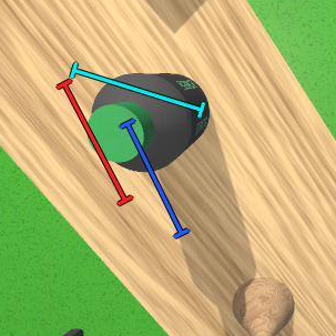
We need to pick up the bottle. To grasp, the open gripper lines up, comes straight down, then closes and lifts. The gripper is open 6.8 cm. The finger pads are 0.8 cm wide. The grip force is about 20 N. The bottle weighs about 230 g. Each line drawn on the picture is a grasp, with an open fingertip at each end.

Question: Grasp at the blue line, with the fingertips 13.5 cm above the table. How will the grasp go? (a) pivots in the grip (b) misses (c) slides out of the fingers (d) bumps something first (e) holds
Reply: d
